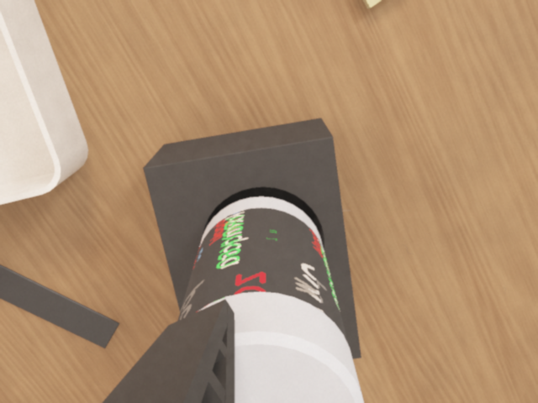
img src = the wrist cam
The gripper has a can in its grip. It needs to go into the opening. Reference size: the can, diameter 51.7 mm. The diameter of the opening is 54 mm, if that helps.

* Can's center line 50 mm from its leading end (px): (260, 316)
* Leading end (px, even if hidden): (261, 252)
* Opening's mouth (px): (263, 245)
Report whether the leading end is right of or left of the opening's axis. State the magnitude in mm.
Left, 0.8 mm
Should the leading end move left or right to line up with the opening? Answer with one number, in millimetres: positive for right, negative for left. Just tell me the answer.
0.8
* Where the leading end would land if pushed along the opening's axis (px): (261, 245)
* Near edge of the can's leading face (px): (262, 200)
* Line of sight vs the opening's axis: 23.7 degrees
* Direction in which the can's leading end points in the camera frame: [-0.01, -0.32, 0.95]
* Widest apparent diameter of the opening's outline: 122 px
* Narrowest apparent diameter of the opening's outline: 112 px
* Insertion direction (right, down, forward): [-0.01, -0.32, 0.95]
